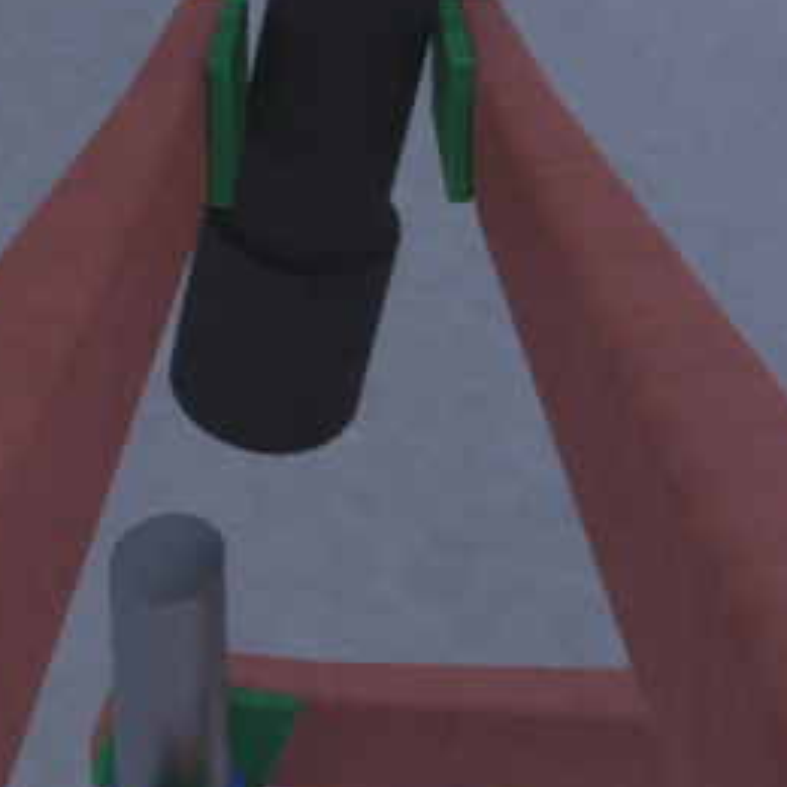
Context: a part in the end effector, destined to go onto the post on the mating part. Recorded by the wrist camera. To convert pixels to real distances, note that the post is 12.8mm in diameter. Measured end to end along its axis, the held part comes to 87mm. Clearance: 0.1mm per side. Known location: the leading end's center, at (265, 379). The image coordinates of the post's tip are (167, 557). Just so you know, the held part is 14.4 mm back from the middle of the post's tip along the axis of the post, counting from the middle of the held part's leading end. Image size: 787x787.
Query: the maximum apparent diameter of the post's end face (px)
119 px
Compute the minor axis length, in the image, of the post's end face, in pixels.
89 px
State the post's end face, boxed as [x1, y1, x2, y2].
[108, 513, 225, 605]
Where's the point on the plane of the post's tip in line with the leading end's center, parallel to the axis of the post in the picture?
(266, 488)
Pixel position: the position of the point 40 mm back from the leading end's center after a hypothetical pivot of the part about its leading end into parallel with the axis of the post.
(261, 57)
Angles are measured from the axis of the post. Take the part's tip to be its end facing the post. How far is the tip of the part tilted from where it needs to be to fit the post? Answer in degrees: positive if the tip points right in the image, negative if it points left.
-11°
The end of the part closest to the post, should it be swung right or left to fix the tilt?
It should be swung right.
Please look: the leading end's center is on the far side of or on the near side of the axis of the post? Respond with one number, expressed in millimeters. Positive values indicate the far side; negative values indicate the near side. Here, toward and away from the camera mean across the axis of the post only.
+8.8
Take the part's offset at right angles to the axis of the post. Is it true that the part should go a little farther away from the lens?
No
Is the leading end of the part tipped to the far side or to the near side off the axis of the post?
far side
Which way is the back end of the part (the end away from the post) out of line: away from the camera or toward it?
Toward it
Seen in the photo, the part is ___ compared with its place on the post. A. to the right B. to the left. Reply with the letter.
A
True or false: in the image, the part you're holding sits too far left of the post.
False
